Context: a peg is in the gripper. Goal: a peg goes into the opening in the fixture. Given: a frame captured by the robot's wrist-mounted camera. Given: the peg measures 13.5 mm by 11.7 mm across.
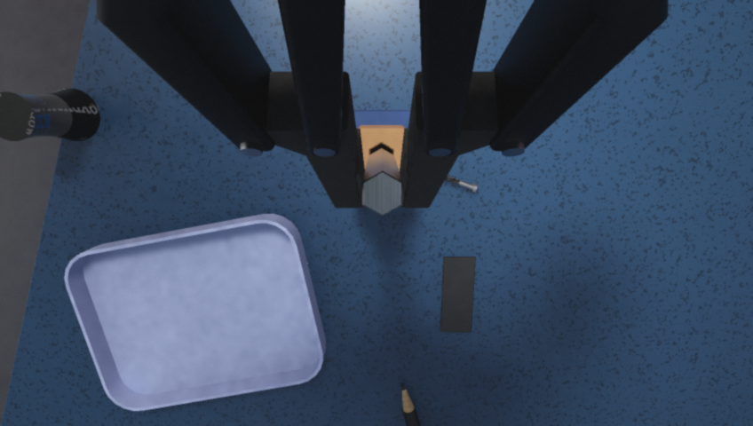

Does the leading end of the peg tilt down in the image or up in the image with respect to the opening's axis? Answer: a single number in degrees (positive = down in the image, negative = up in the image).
0

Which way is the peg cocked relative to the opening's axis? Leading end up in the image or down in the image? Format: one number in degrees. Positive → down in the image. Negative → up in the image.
0
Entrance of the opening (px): (381, 156)
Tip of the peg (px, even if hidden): (381, 163)
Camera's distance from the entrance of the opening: 22.8 cm
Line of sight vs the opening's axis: 6°
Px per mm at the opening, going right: 1.9

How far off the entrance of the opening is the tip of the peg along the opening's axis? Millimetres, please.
Can't tell exactly from nearly end-on: about 14 to 38 mm. A side view would settle it.
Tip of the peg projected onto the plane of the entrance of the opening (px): (381, 156)
